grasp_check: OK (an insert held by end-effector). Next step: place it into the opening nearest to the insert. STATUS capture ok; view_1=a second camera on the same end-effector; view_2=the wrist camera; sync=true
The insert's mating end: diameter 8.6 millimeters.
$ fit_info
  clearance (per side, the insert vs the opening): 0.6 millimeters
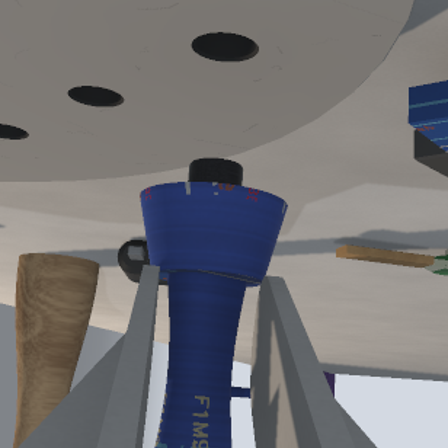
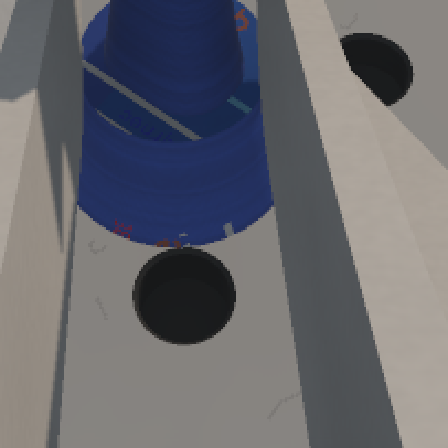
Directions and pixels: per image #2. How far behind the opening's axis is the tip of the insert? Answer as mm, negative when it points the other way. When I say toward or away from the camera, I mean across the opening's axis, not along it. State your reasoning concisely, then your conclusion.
Image #2: tip at x=177, y=167, opening at x=184, y=294
Image #1: tip at x=216, y=165, opening at x=225, y=47
Let g be the gap along the axis, d the offset away from image #2's camera, and s the offset to the right in image #2
s ≈ -0.3 mm
In image #2 it looks 11.6 mm out along the axis: 0.44 g + 0.9 d = 11.6
In image #1 it looks 18.3 mm out along the axis: 0.91 g + 0.42 d - 0.02 s = 18.3
Solving: g = 18.3 mm, d = 4.0 mm
Answer: 4.0

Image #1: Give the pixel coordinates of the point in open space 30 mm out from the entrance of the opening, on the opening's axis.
x=210, y=232

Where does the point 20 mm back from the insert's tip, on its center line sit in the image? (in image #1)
x=206, y=291

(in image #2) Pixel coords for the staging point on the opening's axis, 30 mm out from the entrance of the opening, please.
x=179, y=136

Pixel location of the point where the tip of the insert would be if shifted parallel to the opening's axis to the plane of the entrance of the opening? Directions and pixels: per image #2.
x=180, y=260

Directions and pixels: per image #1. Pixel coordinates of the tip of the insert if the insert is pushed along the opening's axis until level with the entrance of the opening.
x=225, y=58
